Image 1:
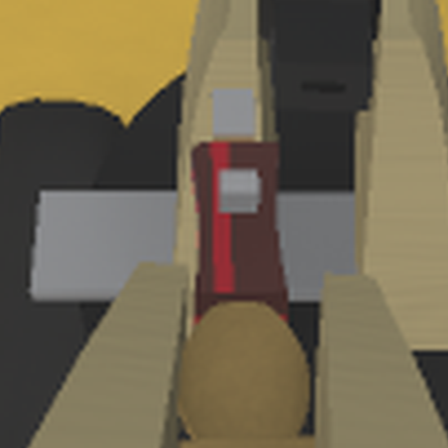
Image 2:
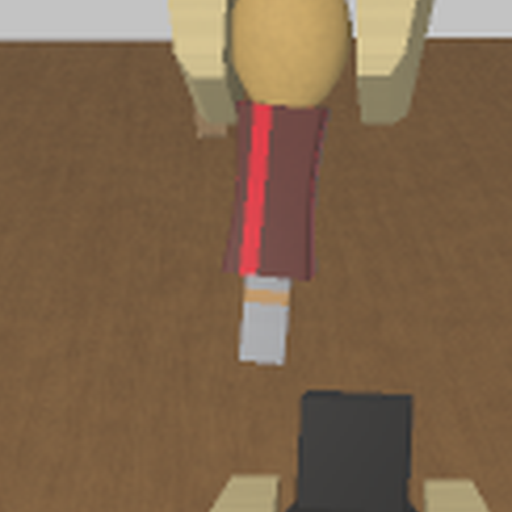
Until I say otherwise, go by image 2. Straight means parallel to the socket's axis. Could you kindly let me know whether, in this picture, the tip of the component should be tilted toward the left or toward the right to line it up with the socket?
The tip should be tilted toward the right.
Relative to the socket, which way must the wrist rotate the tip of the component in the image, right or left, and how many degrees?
Right, 2.3 degrees
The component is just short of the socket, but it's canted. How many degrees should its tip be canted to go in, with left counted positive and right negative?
-2.3°
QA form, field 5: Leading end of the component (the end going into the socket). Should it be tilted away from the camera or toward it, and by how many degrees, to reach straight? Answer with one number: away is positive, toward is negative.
-6.9°
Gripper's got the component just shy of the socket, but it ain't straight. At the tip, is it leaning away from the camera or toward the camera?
Away
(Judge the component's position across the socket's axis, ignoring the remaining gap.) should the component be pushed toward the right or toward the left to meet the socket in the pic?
toward the right
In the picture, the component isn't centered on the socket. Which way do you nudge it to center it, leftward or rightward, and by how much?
Rightward, 9 mm
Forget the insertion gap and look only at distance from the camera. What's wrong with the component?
Too far from the camera.
